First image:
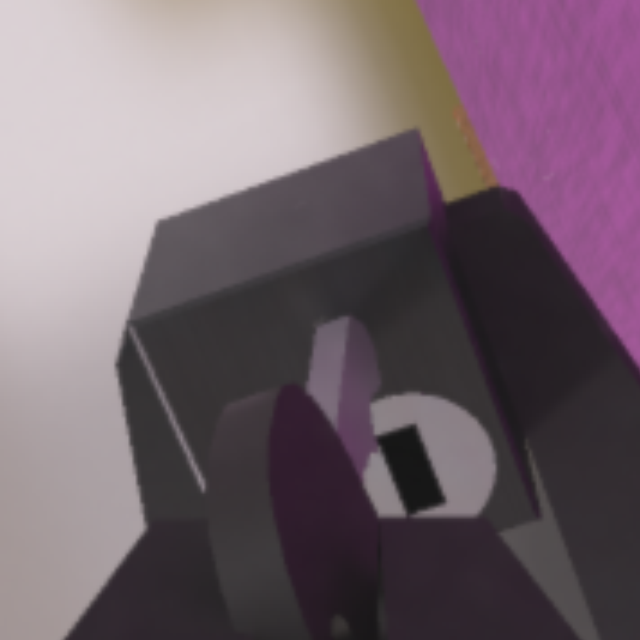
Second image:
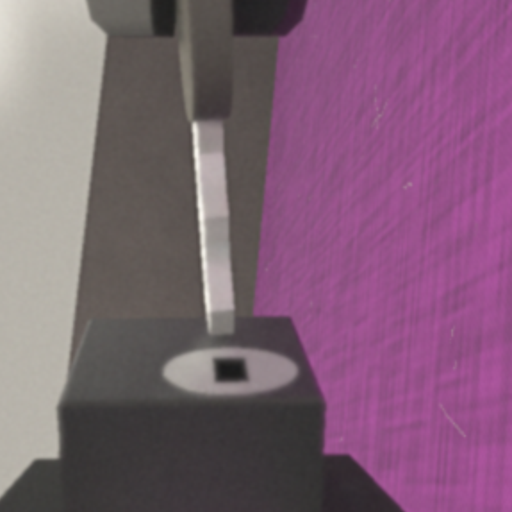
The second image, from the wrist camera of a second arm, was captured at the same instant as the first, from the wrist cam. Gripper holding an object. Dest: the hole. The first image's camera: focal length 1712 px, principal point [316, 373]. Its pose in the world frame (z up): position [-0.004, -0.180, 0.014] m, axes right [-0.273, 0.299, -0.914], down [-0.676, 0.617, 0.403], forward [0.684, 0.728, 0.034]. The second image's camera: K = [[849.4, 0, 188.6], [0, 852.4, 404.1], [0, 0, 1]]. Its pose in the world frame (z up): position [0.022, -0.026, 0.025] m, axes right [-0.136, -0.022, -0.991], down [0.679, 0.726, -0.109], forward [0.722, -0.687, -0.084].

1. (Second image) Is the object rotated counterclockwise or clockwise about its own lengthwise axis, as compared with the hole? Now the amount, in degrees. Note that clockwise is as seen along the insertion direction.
3 deg counterclockwise

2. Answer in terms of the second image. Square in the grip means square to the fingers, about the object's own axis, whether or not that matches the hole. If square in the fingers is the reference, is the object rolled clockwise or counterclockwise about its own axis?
counterclockwise

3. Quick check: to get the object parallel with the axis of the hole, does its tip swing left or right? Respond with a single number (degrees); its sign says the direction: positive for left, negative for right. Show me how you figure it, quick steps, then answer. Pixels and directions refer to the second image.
Tip at [221, 331]
30 mm back along its center line: [200, 16]
If it were straight, that would be at [220, 15]
The difference has a component of 20.1 px left
At about 10.98 px/mm, that's 20.1 / 10.98 = 1.8 mm
Its back end leans asin(1.8 / 30) = 3° that way, so its tip points right
So: +3

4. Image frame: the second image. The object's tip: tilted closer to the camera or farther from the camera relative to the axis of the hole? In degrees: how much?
1 deg farther

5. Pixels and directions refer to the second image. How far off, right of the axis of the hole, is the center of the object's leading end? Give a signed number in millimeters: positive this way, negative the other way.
-0.9

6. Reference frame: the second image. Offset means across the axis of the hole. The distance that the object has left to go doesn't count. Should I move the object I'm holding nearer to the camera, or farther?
I should move it nearer.

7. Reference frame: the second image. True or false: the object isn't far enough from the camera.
False

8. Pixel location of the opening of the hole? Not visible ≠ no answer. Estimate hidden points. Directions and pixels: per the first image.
[411, 470]

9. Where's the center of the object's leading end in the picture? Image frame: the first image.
[353, 341]

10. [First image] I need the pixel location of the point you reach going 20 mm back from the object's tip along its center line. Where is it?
[337, 482]

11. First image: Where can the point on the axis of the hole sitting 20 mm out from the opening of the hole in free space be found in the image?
[422, 617]

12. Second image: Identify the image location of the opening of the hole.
[230, 369]

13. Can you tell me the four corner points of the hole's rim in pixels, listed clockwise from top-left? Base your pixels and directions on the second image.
[212, 357], [245, 357], [250, 383], [214, 383]

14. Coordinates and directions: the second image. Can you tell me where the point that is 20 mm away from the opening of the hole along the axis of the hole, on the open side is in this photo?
[231, 143]

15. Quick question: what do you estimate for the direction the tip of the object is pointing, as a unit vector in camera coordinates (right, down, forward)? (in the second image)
[0.08, 0.92, 0.39]

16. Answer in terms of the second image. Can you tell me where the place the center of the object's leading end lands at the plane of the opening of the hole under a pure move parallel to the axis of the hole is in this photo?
[221, 333]

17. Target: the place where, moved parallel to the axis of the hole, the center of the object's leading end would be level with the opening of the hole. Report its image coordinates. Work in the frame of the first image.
[353, 339]
